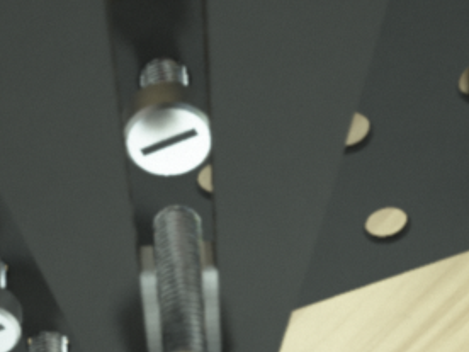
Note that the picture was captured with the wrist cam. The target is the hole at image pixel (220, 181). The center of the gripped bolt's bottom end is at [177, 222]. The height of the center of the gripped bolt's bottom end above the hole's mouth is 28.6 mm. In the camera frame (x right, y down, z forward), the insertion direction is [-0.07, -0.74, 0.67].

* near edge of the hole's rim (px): [218, 164]
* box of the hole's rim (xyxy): [198, 164, 242, 198]
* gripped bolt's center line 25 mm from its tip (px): [184, 327]
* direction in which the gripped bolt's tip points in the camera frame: [-0.06, -0.71, 0.70]
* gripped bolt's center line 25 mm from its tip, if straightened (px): [185, 332]
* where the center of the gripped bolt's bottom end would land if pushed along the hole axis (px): [168, 118]

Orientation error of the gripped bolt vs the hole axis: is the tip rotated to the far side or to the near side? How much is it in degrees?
far side, 2.7°

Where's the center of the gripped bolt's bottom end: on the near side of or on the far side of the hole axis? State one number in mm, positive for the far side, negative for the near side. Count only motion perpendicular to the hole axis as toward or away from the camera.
-16.2

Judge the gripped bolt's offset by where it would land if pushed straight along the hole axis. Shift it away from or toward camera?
Away

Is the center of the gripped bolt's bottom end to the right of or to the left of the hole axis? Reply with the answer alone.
left

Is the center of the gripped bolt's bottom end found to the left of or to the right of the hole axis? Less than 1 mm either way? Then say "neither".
left
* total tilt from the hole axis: 2.7°
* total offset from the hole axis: 18.3 mm
